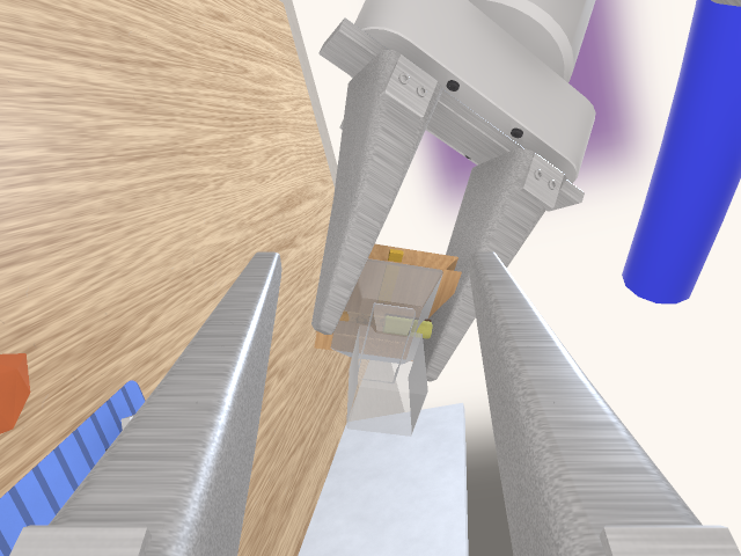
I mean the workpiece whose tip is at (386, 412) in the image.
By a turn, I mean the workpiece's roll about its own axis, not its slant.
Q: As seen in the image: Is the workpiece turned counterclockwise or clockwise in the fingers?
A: Counterclockwise

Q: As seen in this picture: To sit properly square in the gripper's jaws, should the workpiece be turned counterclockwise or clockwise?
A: Clockwise

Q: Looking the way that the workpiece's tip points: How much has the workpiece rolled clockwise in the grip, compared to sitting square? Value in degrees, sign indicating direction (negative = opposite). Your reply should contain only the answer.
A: 24

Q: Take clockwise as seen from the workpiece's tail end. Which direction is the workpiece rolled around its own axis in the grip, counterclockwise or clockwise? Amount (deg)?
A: Clockwise, 24°
